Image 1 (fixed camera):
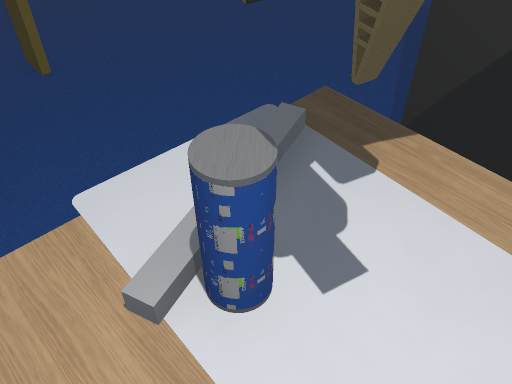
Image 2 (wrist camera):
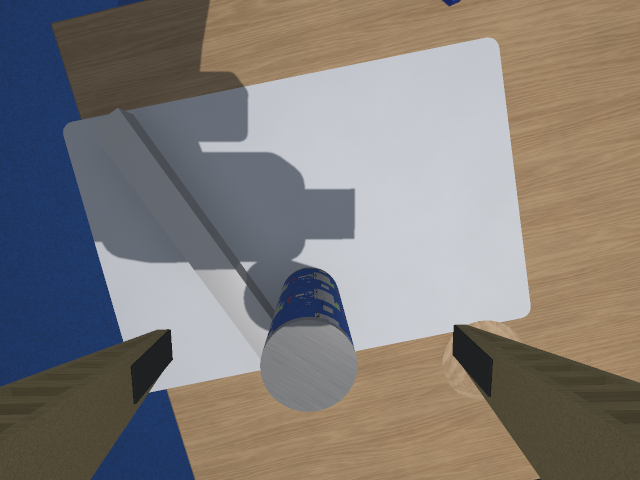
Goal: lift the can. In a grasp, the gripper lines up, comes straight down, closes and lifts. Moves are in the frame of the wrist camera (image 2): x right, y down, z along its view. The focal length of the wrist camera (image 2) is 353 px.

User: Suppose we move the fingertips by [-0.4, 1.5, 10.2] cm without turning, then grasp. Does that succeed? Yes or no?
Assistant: Yes

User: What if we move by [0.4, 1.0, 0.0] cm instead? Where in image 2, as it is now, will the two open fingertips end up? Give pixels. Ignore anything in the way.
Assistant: [184, 371] and [465, 366]

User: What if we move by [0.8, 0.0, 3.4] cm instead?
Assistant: [221, 321] and [441, 318]

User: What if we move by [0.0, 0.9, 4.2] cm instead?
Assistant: [209, 336] and [419, 333]

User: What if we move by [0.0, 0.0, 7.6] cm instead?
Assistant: [228, 304] and [402, 302]
